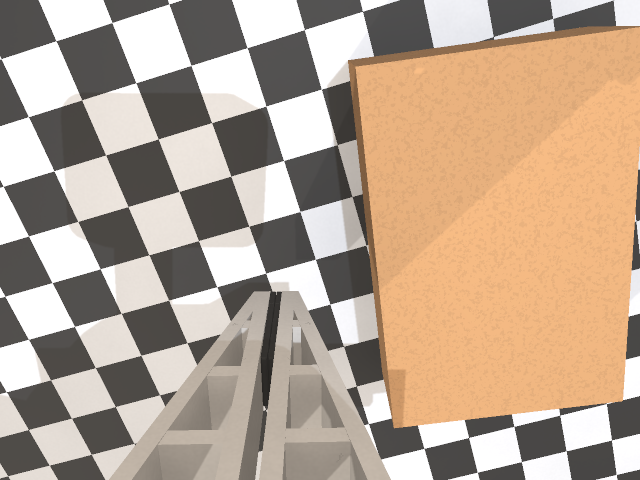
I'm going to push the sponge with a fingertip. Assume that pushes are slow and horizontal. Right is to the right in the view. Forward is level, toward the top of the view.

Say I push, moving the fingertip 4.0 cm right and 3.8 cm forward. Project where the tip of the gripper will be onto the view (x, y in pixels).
(436, 172)

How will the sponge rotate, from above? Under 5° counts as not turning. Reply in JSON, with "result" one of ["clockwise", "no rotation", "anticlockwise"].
{"result": "clockwise"}
